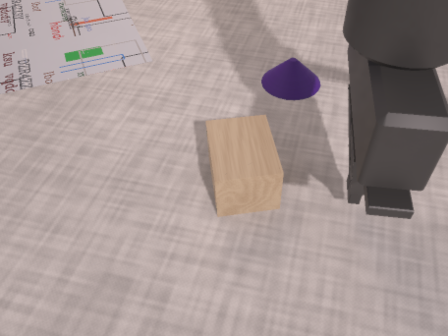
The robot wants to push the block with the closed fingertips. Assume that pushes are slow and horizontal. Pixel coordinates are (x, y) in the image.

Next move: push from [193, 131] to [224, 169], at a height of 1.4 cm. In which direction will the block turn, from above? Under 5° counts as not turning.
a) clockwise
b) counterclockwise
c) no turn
b
